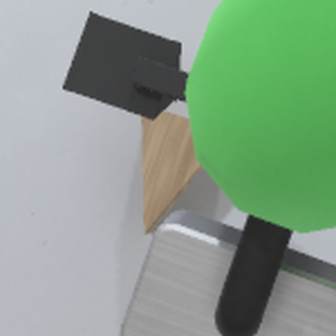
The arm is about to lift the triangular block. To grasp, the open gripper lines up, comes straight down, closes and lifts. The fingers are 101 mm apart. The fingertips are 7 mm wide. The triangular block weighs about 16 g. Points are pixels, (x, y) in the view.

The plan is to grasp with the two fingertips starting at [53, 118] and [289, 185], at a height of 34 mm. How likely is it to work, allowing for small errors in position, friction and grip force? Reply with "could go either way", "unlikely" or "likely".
unlikely
